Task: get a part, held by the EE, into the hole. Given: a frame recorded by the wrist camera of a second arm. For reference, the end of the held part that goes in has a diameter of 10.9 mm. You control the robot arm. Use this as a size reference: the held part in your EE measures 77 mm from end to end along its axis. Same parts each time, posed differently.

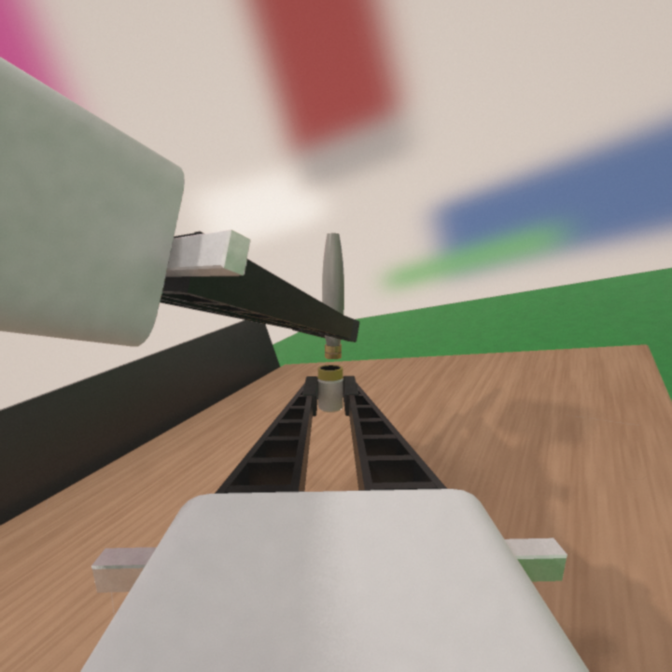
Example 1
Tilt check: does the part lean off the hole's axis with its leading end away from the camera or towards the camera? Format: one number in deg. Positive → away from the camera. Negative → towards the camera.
0.4
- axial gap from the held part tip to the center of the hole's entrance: 5.9 mm

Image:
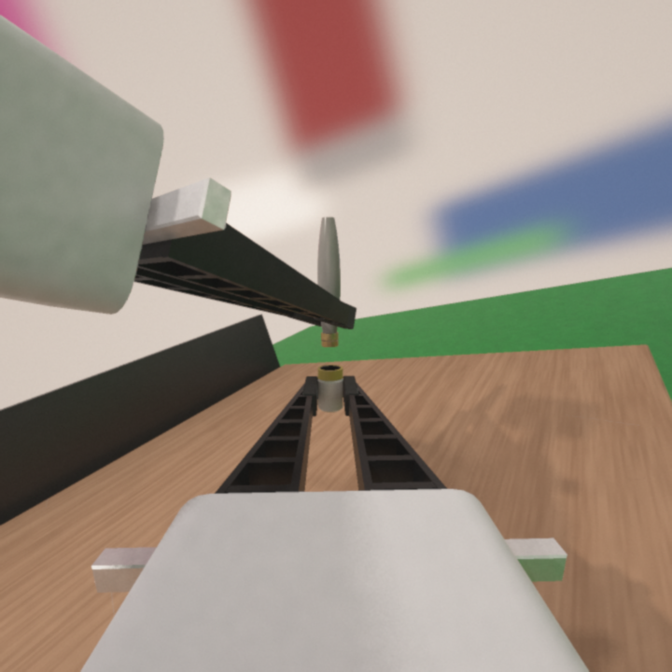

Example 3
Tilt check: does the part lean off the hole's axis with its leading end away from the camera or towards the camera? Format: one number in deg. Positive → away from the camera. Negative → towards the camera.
0.0
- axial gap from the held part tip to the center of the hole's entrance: 14.4 mm

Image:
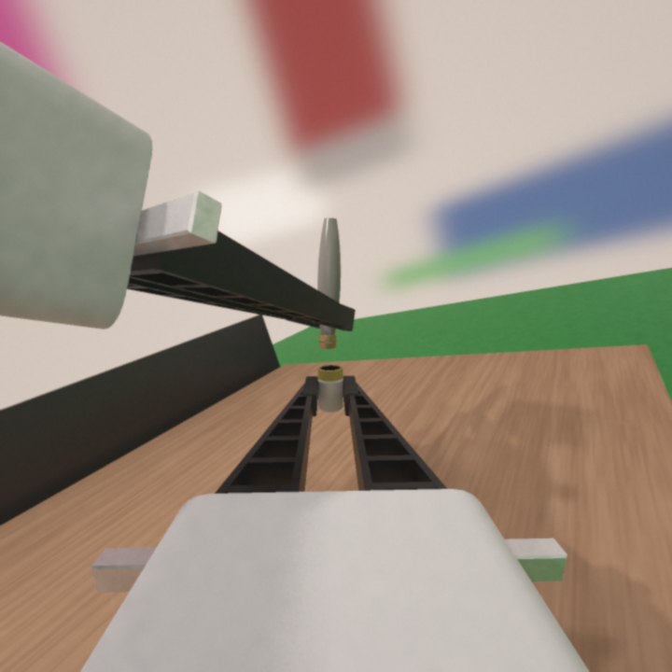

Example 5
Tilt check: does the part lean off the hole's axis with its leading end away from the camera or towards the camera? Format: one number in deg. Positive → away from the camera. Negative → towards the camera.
-1.2
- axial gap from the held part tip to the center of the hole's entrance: 13.8 mm

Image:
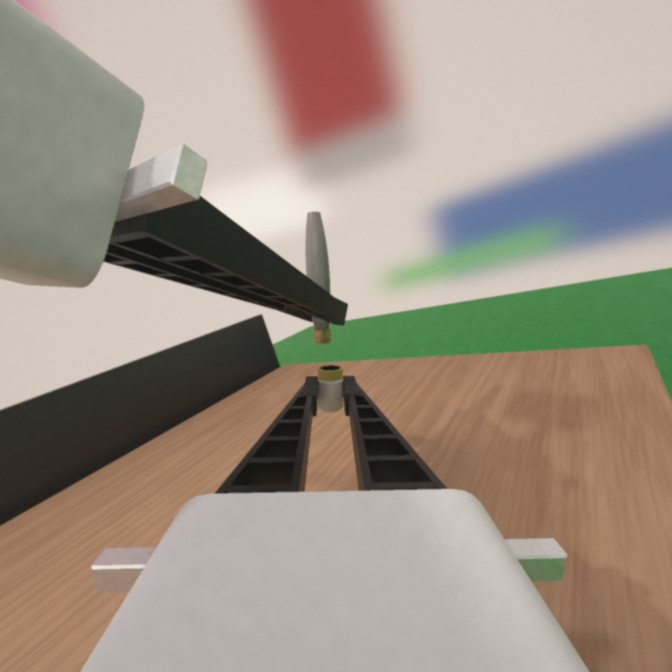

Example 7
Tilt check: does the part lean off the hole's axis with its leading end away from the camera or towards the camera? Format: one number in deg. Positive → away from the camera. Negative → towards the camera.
1.3
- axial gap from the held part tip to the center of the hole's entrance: 16.9 mm

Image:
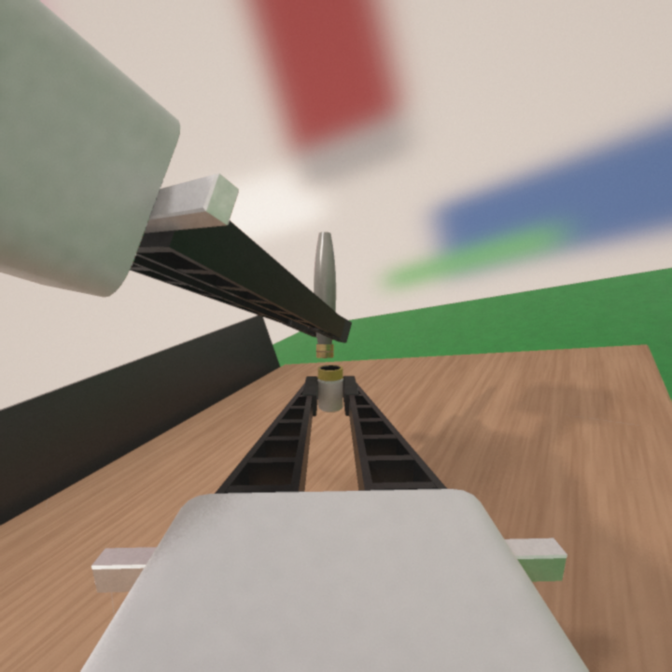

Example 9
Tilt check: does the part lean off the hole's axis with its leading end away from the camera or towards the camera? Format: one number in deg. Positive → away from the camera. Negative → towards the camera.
-8.9
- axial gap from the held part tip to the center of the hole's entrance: 7.7 mm

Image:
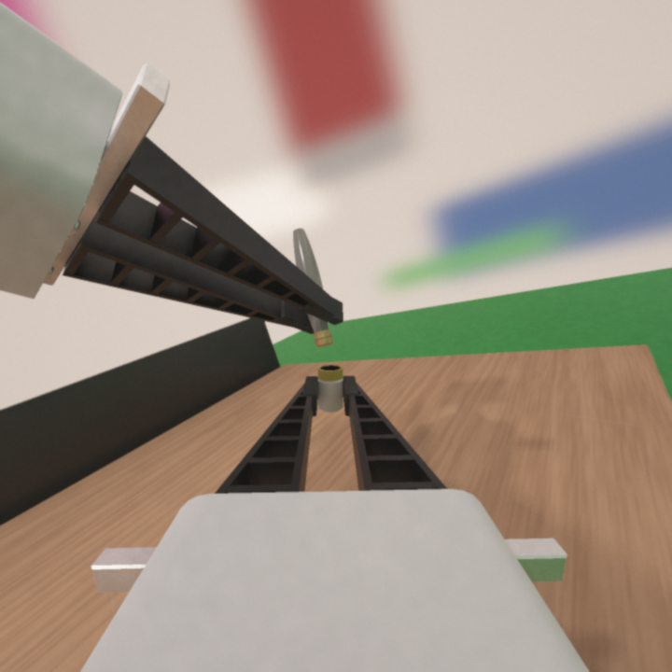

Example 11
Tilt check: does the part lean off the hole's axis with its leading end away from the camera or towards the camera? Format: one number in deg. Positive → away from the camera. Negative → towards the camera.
-18.3
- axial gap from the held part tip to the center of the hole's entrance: 15.6 mm

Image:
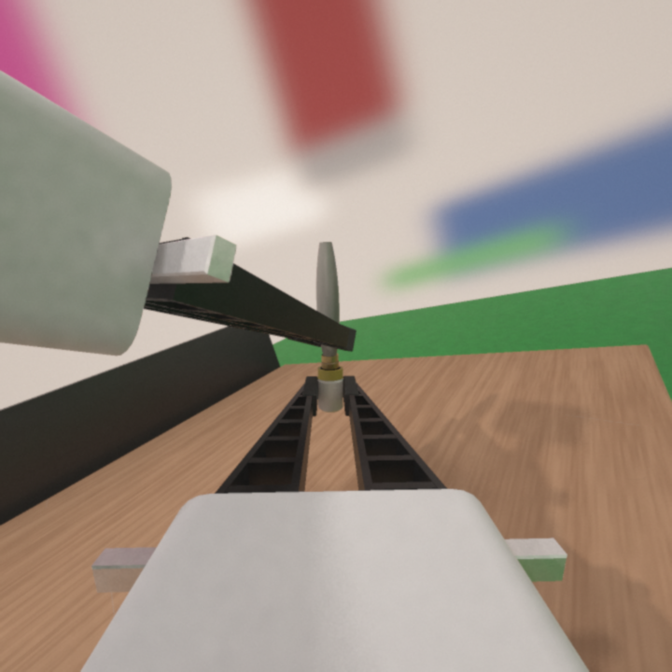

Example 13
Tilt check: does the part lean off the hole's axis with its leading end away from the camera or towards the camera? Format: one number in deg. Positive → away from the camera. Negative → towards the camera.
1.7
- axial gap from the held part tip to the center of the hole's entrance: 0.3 mm

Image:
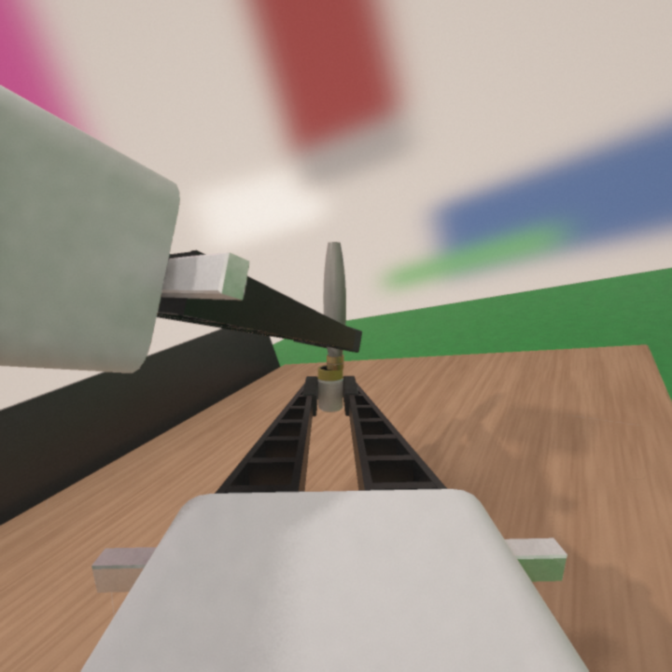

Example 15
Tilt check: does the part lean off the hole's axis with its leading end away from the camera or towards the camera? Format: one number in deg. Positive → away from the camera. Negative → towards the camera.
0.0
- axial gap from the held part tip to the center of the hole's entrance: 0.2 mm
